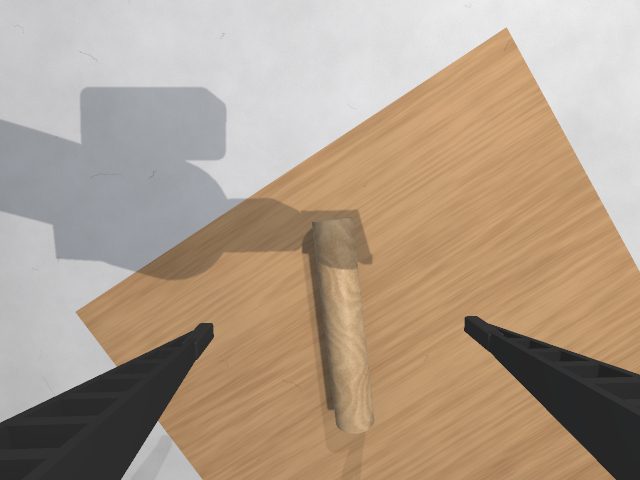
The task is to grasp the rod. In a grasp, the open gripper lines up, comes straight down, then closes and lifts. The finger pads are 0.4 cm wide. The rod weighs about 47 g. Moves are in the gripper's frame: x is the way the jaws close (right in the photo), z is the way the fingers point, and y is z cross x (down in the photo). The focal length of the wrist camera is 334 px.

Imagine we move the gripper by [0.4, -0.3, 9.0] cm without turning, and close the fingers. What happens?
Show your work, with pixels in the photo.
Open fingertips: [257, 276] and [411, 273]
Their height above the table: 0.3 cm
Way in: clear.
The fingers overlap it by 2.4 cm from their tips.
Width at the pads: 2.7 cm
Once gripped, the pads press on it about 5° from head-on.
Weight: about 47 g
Center of mass: [343, 323], 3.1 cm horizontally from the middle of where it's gripped
The pads can hold that.
Answer: It's held firmly, and lifts cleanly.

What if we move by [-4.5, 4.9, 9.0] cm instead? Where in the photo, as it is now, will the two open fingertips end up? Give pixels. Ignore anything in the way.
[191, 350] and [343, 346]

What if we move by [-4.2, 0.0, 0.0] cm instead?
[115, 333] and [367, 326]

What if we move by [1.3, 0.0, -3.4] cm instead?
[222, 369] and [549, 360]

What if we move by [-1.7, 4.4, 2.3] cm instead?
[198, 398] and [408, 391]

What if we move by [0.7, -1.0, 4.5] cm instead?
[249, 282] and [440, 277]

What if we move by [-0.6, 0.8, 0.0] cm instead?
[200, 349] and [448, 342]

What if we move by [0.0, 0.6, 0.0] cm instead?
[214, 343] and [463, 336]

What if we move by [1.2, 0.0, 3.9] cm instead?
[256, 303] and [453, 298]
